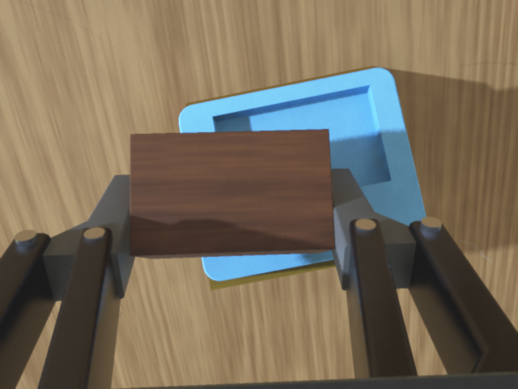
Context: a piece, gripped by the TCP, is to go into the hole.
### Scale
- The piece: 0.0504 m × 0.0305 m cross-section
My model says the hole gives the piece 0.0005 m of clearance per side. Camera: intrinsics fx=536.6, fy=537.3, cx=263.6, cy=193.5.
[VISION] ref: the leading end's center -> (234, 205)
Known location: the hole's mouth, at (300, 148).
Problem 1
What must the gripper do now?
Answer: Swing the piece's tail end 5° left, pivoting on its leading end. Roll it 9° counterclockwise, as seen from its tail end. Move the piece 20 mm right and 19 mm up in the image. Then slide it straight in.
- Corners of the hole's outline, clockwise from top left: (212, 116), (370, 84), (391, 180), (229, 212)
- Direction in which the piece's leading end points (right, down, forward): [-0.03, 0.15, 0.99]

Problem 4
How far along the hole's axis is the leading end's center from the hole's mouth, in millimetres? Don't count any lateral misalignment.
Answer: Unclear from nearly end-on: about 0 to 14 mm. A side view would help.
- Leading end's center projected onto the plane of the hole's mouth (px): (236, 207)
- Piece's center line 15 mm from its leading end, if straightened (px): (228, 199)
